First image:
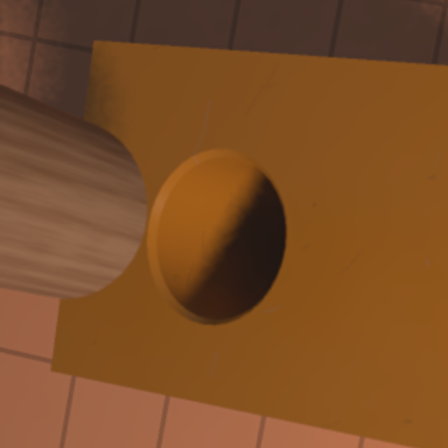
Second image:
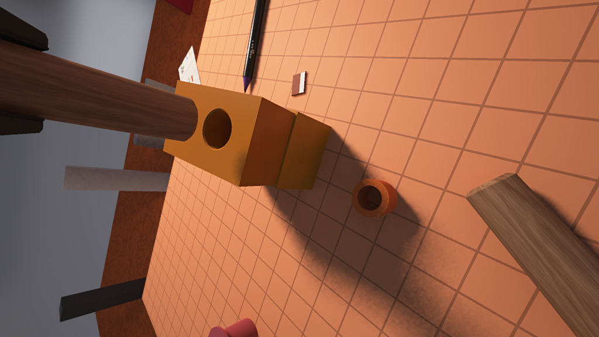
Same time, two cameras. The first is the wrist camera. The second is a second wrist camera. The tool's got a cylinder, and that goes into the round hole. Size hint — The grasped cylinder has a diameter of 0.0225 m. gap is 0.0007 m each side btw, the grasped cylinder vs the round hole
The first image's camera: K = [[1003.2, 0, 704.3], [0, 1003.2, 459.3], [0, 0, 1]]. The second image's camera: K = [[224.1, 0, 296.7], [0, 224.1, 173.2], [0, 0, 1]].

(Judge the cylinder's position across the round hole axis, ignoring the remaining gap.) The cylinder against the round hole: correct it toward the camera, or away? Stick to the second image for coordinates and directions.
away

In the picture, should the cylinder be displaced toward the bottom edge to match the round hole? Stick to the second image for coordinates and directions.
Yes

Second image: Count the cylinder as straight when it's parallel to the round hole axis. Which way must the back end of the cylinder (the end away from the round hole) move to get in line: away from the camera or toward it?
Toward it

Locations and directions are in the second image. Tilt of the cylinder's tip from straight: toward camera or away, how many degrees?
Toward, 11°
